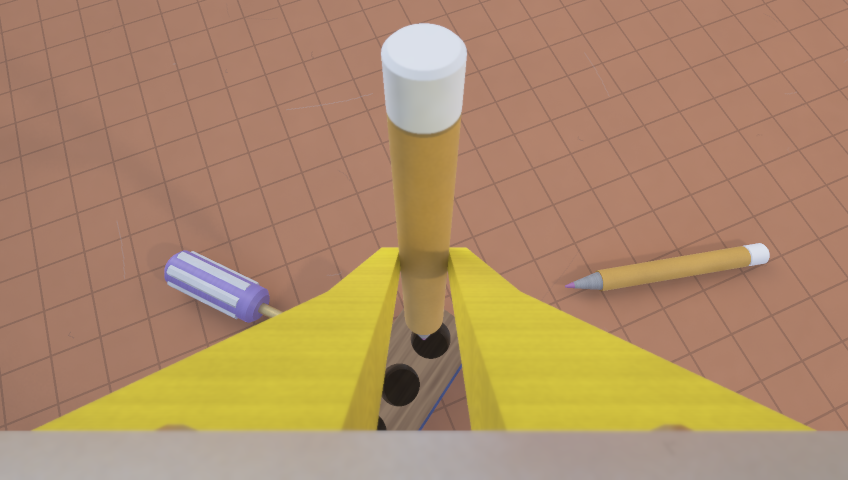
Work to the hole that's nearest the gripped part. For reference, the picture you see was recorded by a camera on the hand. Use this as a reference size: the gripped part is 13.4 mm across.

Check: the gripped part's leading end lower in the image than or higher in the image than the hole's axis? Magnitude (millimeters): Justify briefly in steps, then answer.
Bottom at [423, 338], hole at [430, 338]
Gap along the axis ≈ 45.3 mm
Pushed straight in, it lands at [424, 351]
Its miss has a component of 13.6 px toward the bottom of the picture
Scale that way ≈ 2.11 px/mm
Offset = 13.6 / 2.11 = 6.4 mm
So: Lower, 6.4 mm
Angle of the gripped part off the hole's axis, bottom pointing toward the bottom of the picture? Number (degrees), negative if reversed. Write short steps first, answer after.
Bottom at [423, 338]
50 mm back along its center line: [423, 280]
If it were straight, that would be at [423, 313]
The difference has a component of 34.0 px toward the top of the picture
At about 3.34 px/mm, that's 34.0 / 3.34 = 10.2 mm
Its top leans asin(10.2 / 50) = 12° that way, so its bottom points toward the bottom of the picture
So: 12
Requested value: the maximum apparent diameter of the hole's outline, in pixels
40 px
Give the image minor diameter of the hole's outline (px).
40 px
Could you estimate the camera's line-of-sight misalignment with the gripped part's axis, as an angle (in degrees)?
20°
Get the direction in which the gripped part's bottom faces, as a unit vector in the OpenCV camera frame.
[0.00, 0.52, 0.85]
